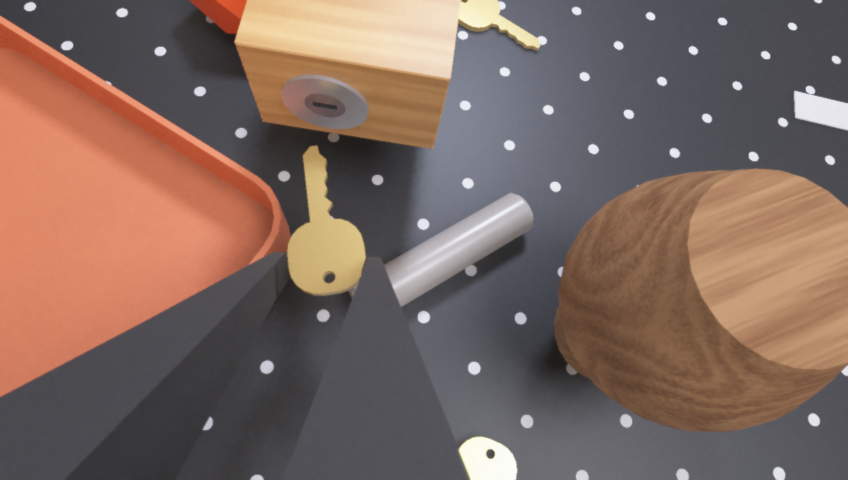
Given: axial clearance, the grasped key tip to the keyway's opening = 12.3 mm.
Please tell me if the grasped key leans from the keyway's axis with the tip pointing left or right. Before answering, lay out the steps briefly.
Tip at (314, 147)
50 mm back along its center line: (331, 289)
If it were straight, that would be at (282, 289)
The difference has a component of 46.9 px right
At about 3.29 px/mm, that's 46.9 / 3.29 = 14.3 mm
Its rear end leans asin(14.3 / 50) = 17° that way, so its tip points left
So: left
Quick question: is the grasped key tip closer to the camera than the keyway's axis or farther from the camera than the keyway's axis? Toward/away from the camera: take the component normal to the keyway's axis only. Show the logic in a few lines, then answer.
Tip at (314, 147), keyway at (324, 105)
Gap along the axis ≈ 12.3 mm
Pushed straight in, it lands at (321, 116)
Its miss has a component of 11.5 px farther from the camera
Scale that way ≈ 1.53 px/mm
Offset = 11.5 / 1.53 = 7.5 mm
So: farther
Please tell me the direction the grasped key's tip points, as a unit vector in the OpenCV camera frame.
[-0.17, -0.94, 0.30]
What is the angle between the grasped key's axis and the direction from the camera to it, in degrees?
61°
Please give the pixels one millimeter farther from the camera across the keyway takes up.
1.6
